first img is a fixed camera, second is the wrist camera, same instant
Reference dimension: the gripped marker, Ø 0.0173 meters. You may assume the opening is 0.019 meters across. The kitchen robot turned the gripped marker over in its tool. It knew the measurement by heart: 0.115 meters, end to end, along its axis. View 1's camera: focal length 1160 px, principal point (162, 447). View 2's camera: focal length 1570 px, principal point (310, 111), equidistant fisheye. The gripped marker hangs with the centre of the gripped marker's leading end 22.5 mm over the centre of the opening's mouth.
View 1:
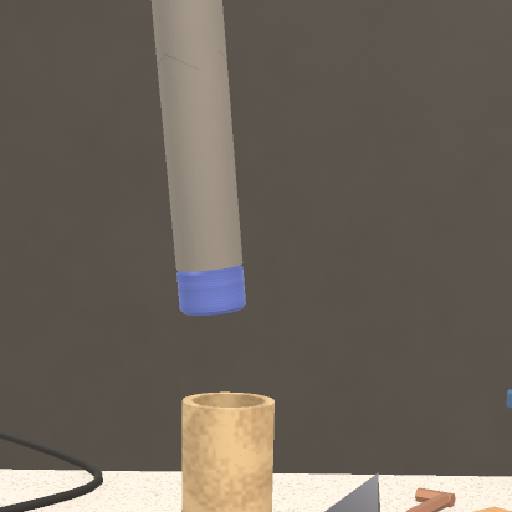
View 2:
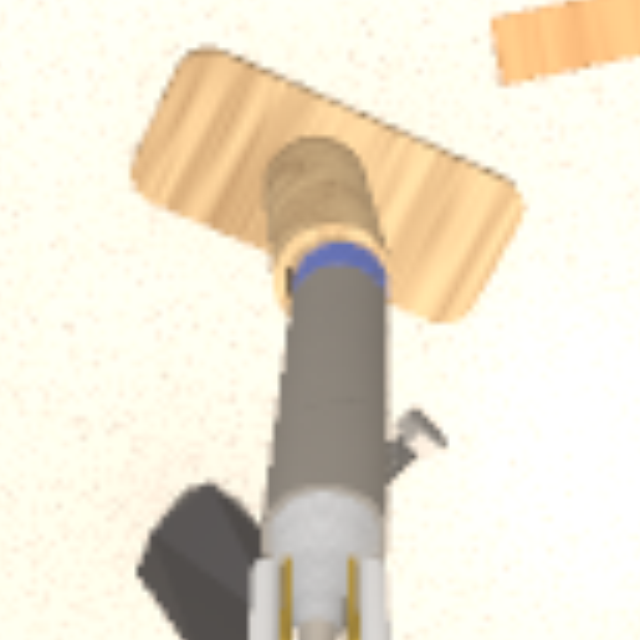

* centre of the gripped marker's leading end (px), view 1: (213, 310)
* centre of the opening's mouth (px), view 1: (228, 400)
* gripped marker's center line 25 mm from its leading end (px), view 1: (204, 213)
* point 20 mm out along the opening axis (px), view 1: (229, 323)
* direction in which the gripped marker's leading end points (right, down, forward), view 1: [0.10, 0.96, 0.26]
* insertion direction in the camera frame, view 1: [0.00, 0.97, 0.23]
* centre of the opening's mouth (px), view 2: (333, 280)
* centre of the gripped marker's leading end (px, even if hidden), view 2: (341, 283)
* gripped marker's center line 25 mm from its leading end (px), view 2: (337, 342)
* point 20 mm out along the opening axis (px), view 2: (341, 322)
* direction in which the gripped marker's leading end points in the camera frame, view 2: [0.04, -0.29, 0.95]
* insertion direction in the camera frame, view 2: [-0.06, -0.30, 0.95]
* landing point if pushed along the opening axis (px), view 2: (331, 238)
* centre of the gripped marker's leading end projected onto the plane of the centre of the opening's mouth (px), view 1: (212, 394)

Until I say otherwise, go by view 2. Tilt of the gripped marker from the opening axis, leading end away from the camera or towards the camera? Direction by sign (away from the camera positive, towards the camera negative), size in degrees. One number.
1

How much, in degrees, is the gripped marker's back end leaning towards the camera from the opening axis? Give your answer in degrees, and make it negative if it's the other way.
1

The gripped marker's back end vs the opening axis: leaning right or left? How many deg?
6° left

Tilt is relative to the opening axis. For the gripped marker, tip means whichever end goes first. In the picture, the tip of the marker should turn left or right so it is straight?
left

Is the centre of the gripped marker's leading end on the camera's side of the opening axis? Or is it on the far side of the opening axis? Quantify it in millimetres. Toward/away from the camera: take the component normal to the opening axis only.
8.9 mm to the camera's side

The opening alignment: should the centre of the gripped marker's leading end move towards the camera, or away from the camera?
away
